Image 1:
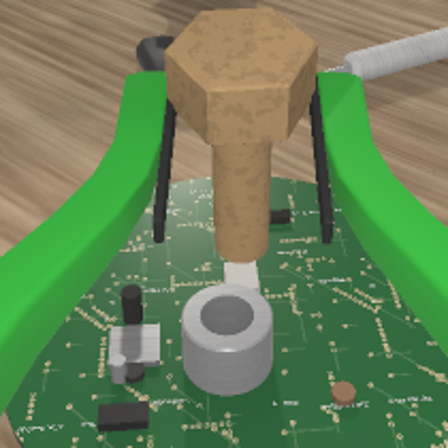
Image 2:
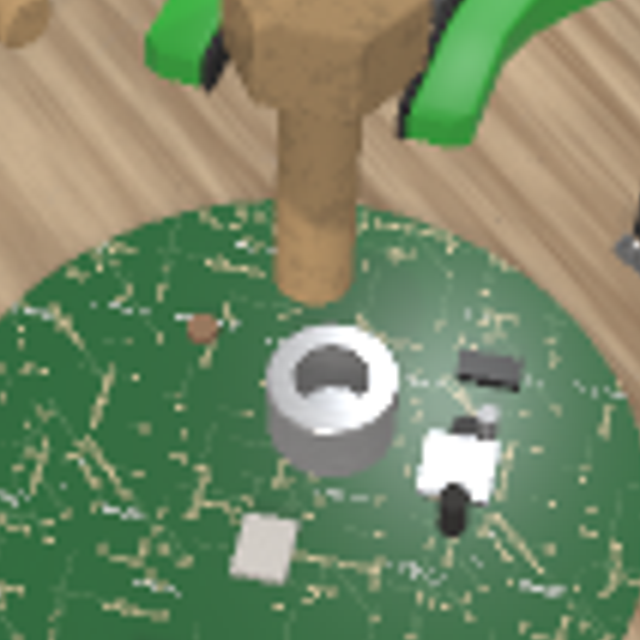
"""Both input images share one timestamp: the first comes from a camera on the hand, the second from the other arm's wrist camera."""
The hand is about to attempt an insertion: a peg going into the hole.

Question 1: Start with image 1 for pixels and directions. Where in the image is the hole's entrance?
(227, 314)
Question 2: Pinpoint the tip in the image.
(241, 245)
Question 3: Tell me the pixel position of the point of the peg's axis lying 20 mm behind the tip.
(241, 171)
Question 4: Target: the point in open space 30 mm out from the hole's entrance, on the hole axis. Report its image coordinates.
(224, 195)
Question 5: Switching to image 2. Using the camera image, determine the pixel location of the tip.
(312, 281)
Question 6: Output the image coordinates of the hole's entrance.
(332, 376)
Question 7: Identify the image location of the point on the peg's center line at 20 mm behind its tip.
(318, 166)
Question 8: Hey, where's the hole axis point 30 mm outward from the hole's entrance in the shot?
(331, 247)
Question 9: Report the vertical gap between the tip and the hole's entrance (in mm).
19.4
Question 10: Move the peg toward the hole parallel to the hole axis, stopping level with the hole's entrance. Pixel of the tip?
(314, 362)
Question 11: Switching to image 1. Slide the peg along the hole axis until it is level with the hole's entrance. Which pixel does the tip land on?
(242, 320)
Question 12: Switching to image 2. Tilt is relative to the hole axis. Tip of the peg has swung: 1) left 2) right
1
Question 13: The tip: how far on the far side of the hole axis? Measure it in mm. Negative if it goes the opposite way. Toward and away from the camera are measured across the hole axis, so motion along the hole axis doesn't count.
2.4
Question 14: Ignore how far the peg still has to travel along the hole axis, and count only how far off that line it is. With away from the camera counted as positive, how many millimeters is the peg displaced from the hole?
2.4 mm
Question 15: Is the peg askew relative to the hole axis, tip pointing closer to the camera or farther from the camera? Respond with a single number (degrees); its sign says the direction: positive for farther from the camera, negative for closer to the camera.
-10
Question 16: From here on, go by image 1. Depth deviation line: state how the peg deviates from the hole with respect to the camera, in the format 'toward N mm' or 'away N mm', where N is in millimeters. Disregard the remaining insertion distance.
toward 1.6 mm
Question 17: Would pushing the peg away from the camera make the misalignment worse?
No
